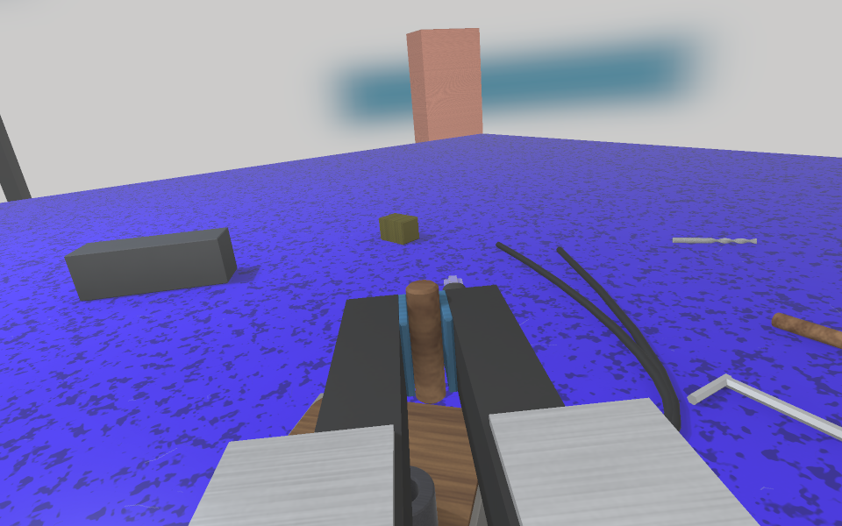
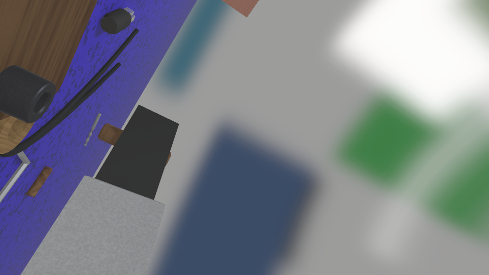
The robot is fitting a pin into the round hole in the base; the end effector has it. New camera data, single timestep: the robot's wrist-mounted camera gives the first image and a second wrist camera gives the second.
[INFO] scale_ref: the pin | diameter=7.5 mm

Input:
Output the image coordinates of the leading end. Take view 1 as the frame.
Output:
(431, 396)
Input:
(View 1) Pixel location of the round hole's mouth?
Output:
(401, 489)
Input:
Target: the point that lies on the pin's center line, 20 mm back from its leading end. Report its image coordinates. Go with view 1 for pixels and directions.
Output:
(425, 324)
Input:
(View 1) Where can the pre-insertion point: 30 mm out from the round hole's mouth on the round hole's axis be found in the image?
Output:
(388, 385)
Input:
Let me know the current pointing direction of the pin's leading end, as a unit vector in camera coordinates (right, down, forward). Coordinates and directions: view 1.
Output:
[0.08, 0.93, 0.35]
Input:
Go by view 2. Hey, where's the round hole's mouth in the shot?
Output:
(42, 103)
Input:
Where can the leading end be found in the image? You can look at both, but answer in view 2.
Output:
(101, 130)
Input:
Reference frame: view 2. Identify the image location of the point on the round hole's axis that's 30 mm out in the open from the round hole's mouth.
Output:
(125, 140)
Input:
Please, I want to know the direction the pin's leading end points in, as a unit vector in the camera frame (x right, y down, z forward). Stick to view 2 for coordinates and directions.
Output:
[-0.84, -0.45, -0.31]
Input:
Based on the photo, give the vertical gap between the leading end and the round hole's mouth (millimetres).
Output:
19.1
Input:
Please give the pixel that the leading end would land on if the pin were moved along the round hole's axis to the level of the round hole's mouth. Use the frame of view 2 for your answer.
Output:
(53, 108)
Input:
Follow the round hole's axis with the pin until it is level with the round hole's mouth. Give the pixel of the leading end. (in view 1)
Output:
(436, 456)
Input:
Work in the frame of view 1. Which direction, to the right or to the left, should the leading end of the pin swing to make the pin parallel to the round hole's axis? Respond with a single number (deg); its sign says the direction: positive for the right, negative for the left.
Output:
0
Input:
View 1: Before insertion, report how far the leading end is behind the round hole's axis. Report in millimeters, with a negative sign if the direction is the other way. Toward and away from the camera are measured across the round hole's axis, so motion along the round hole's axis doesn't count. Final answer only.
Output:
9.2
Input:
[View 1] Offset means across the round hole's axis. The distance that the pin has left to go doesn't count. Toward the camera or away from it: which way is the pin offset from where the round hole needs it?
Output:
Away
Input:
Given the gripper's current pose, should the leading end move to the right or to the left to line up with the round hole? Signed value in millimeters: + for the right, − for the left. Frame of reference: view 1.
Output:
-9.7
